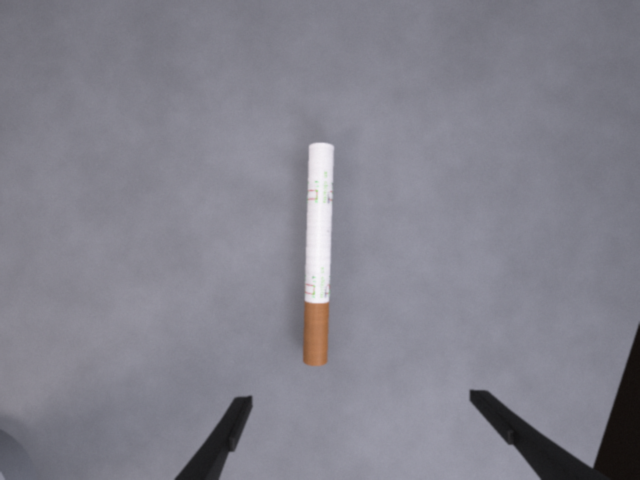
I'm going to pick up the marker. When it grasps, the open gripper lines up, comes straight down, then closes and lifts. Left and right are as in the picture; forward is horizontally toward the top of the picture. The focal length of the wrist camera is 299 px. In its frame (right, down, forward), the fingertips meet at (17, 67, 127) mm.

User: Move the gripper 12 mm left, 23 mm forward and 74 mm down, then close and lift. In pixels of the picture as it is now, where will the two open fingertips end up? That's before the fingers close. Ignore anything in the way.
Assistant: (260, 305) and (397, 301)

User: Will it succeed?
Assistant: Yes.

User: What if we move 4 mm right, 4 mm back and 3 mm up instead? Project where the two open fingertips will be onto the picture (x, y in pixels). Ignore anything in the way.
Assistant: (260, 414) and (482, 408)

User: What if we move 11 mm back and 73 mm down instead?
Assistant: (278, 356) and (415, 352)

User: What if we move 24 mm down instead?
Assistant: (263, 374) and (446, 369)

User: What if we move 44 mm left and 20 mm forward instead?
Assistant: (150, 354) and (366, 348)
